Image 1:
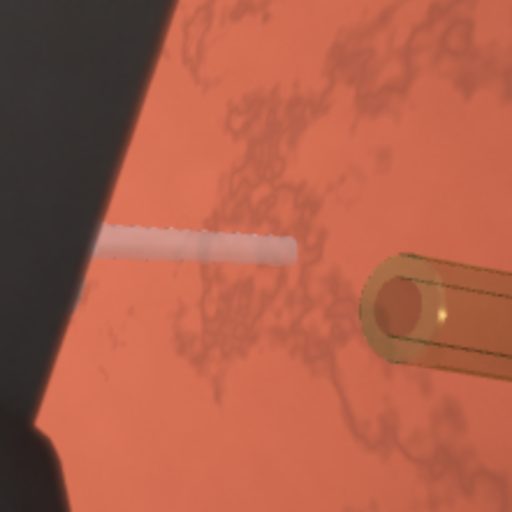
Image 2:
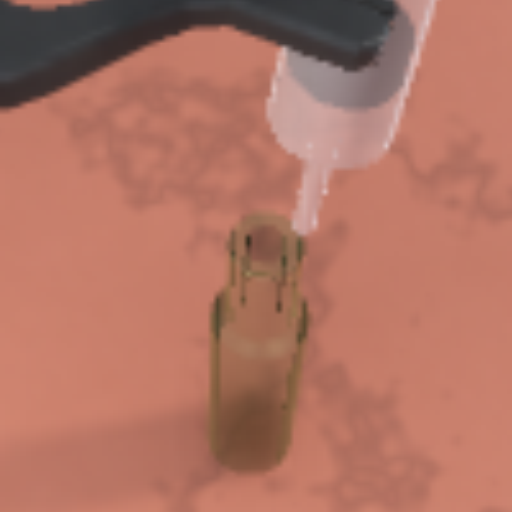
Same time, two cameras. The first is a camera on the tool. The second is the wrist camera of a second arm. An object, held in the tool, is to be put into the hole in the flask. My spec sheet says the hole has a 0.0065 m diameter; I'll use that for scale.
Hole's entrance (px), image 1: (397, 307)
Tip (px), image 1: (290, 251)
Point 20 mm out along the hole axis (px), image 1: (224, 277)
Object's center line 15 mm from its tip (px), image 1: (150, 243)
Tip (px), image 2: (302, 226)
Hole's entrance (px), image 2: (266, 244)
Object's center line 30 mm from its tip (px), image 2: (339, 89)
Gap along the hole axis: 10.5 mm
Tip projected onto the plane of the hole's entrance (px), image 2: (298, 259)
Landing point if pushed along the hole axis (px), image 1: (377, 266)

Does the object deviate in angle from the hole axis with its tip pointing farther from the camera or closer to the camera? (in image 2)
Closer

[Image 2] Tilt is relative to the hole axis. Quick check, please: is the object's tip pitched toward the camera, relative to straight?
Yes

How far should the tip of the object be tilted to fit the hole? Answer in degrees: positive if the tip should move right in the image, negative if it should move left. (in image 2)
+5.0°

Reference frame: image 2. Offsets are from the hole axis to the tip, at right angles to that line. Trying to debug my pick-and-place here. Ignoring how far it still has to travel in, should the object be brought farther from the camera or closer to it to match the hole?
Farther

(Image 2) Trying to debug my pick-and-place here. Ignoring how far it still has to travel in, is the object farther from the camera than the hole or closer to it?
Closer

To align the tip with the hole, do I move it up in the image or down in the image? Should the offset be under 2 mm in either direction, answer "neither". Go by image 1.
Down

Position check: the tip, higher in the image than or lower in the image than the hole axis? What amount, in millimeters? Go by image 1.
Higher, 3.9 mm

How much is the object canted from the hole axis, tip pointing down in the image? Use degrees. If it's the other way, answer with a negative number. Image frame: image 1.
-7.2

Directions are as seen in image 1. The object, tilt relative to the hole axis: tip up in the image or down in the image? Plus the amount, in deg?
Up, 7.2°
